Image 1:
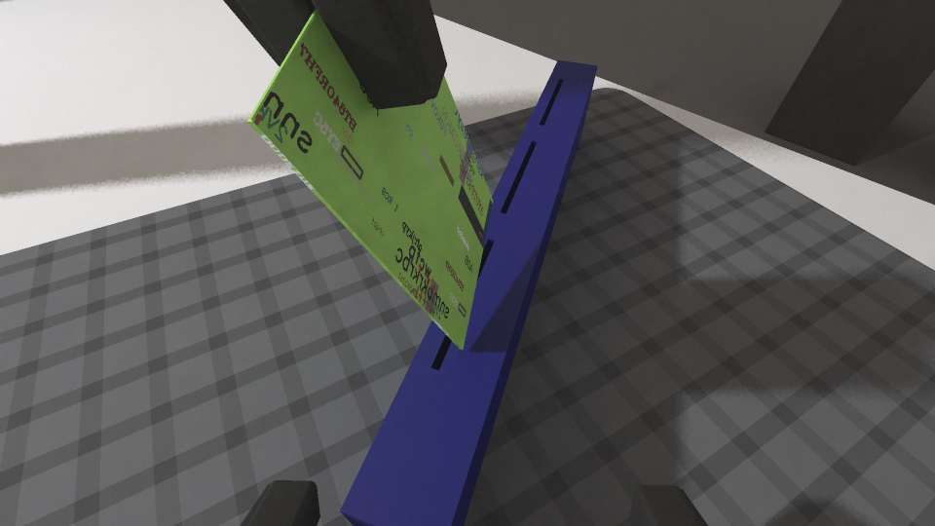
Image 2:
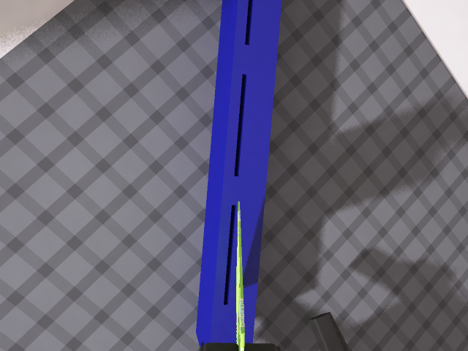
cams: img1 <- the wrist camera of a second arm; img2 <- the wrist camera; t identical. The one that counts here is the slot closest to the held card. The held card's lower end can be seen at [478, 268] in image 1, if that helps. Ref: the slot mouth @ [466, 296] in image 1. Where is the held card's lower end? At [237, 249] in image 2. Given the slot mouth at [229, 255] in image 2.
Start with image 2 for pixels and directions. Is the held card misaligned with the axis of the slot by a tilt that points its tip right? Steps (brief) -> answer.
Tip at [237, 249]
50 mm back along its center line: [239, 317]
If it were straight, that would be at [273, 285]
The difference has a component of 31.4 px left
At about 2.54 px/mm, that's 31.4 / 2.54 = 12.4 mm
Its back end leans asin(12.4 / 50) = 14° that way, so its tip points right
Answer: yes
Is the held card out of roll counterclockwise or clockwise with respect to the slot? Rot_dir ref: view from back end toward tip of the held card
counterclockwise
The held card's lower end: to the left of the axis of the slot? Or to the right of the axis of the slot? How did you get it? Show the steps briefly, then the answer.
Tip at [237, 249], slot at [229, 255]
Gap along the axis ≈ 8.2 mm
Pushed straight in, it lands at [233, 244]
Its miss has a component of 4.1 px right
Scale that way ≈ 1.76 px/mm
Offset = 4.1 / 1.76 = 2.3 mm
Answer: right
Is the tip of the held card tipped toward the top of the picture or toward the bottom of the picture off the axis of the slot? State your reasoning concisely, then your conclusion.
Tip at [237, 249]
50 mm back along its center line: [239, 317]
If it were straight, that would be at [273, 285]
The difference has a component of 32.7 px toward the bottom of the picture
At about 2.6 px/mm, that's 32.7 / 2.6 = 12.6 mm
Its back end leans asin(12.6 / 50) = 15° that way, so its tip points toward the top of the picture
Answer: up
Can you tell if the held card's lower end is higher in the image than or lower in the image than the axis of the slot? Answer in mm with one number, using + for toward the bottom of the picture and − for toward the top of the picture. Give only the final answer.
-5.5
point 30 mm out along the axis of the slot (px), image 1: [467, 228]
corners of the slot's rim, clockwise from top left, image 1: [488, 239], [494, 240], [439, 370], [430, 367]
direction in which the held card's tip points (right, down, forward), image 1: [0.29, 0.50, 0.82]
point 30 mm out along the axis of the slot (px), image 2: [245, 273]
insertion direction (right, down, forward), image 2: [-0.25, -0.05, 0.97]
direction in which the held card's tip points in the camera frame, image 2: [0.00, -0.30, 0.95]
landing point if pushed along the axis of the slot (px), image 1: [477, 285]
